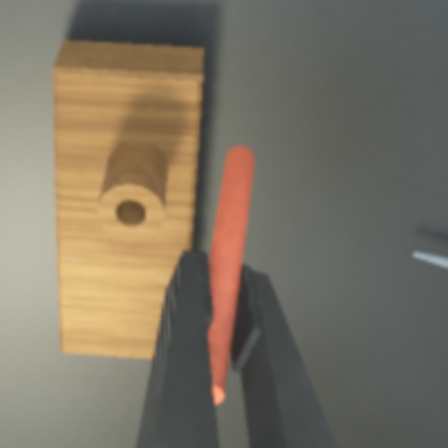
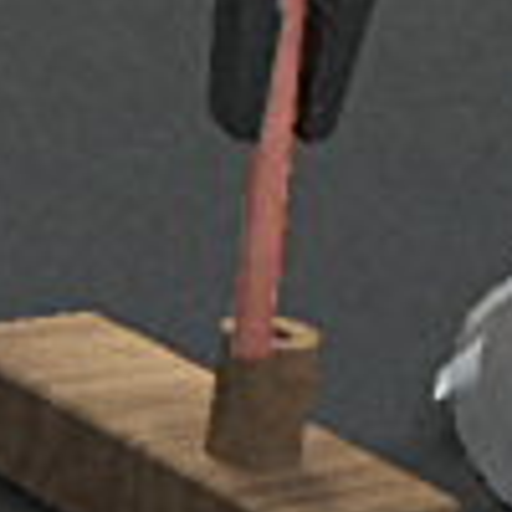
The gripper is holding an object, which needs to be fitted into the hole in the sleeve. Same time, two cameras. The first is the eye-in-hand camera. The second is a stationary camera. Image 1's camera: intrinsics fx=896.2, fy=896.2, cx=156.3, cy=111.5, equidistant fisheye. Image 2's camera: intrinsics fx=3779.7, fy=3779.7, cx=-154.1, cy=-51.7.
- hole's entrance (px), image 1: (130,213)
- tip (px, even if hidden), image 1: (241,151)
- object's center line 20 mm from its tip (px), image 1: (230,231)
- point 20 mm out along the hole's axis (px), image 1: (120,278)
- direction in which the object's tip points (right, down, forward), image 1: [0.16, -0.59, 0.79]
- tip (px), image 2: (248,367)
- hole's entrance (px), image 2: (271,331)
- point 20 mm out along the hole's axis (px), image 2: (294,182)
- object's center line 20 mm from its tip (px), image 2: (264,204)
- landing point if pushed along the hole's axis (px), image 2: (244,391)
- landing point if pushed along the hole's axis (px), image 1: (241,143)
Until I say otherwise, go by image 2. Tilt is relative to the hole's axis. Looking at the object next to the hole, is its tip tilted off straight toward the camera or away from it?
Its tip is tilted off toward the camera.
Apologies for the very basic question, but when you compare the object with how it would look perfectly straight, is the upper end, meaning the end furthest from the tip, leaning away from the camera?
Yes
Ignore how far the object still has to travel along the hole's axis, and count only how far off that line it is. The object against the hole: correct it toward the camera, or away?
away
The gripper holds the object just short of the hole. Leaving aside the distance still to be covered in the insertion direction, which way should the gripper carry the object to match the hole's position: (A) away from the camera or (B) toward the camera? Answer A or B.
A
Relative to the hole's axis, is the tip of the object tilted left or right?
right
